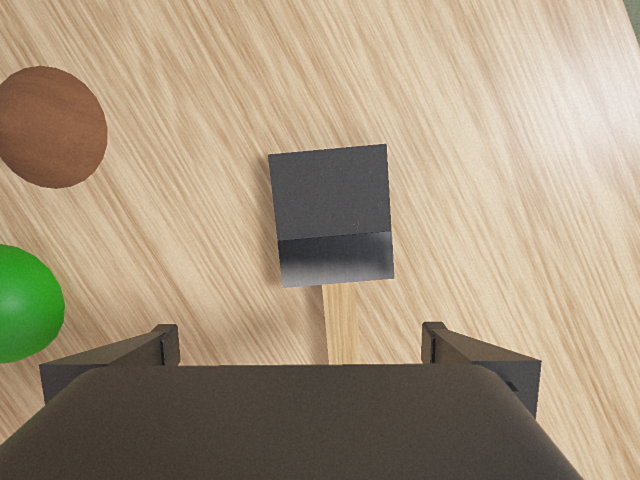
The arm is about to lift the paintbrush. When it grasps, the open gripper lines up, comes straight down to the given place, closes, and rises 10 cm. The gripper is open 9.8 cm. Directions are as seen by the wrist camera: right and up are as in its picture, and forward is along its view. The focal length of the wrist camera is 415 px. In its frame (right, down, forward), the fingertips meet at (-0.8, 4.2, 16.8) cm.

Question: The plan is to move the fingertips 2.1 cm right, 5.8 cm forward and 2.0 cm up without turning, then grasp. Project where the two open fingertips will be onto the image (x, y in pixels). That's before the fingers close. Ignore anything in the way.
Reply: (253, 280) and (433, 278)

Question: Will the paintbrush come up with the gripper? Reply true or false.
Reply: true

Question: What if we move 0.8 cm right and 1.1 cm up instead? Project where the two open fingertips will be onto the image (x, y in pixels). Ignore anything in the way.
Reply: (199, 317) and (440, 315)

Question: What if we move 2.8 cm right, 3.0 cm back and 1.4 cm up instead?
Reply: (232, 324) and (527, 321)
